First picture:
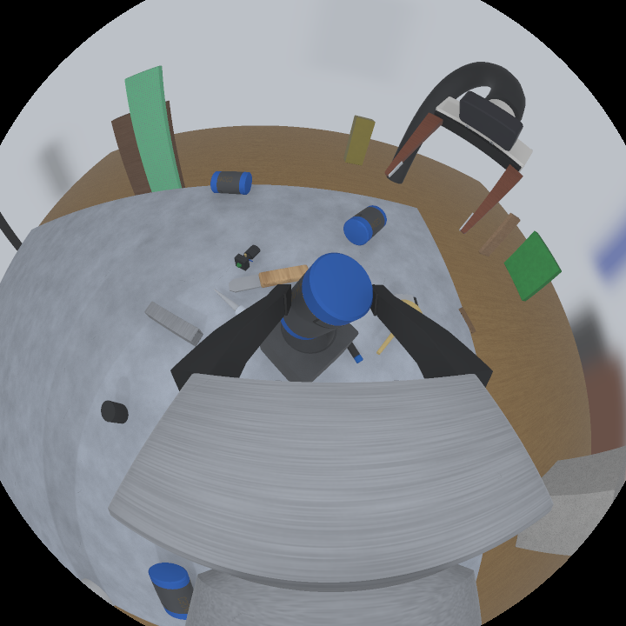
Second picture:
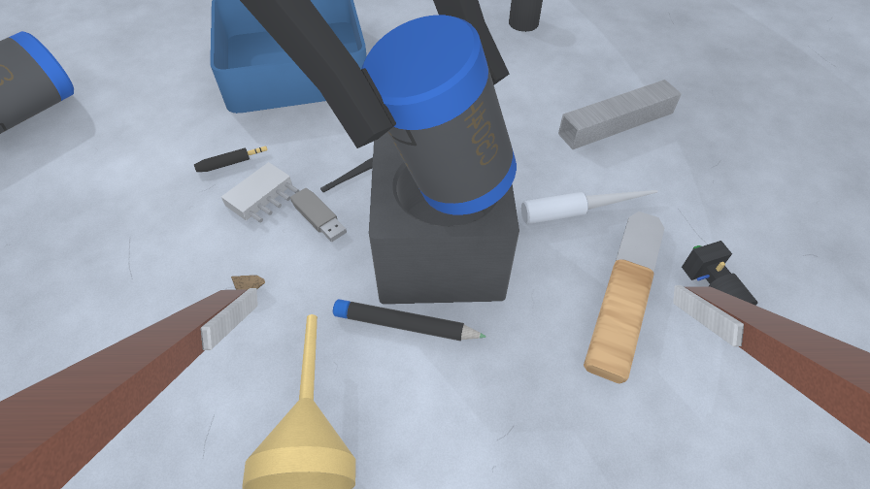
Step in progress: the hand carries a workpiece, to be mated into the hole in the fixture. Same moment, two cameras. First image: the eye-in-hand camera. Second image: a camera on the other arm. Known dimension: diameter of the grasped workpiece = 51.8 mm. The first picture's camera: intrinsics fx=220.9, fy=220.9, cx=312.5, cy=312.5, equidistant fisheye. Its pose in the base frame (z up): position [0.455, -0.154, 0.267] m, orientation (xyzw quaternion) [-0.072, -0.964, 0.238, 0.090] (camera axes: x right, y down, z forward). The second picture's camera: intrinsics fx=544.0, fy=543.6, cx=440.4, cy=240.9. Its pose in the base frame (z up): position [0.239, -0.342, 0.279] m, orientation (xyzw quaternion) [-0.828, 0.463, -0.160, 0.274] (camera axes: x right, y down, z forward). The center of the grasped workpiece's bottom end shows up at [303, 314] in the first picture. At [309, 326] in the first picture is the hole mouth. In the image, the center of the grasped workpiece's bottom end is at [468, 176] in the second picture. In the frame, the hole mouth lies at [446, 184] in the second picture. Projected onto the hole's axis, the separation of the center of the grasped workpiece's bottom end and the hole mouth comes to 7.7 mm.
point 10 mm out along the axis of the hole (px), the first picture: [310, 322]
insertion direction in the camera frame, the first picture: [-0.14, 0.47, 0.87]
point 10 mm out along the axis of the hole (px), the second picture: [447, 171]
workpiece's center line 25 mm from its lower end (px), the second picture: [455, 144]
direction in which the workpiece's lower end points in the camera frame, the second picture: [0.30, 0.51, 0.80]
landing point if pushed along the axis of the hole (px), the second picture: [467, 186]
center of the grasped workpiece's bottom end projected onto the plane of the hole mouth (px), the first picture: [303, 318]

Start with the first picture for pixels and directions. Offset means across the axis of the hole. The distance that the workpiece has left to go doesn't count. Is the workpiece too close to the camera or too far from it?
Too far

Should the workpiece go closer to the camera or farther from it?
Closer

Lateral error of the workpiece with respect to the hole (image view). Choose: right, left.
Left

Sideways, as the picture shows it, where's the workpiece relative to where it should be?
Too far left

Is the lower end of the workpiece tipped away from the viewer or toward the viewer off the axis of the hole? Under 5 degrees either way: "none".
away

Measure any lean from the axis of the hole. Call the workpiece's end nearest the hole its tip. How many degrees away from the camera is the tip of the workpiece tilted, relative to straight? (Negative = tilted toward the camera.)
7°

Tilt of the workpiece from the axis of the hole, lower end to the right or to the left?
left

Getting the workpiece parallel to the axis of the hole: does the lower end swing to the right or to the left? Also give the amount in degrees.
right, 17 degrees

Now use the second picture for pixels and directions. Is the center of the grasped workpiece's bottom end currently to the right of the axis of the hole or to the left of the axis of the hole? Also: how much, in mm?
right, 11 mm

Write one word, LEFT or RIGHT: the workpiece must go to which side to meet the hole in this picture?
LEFT
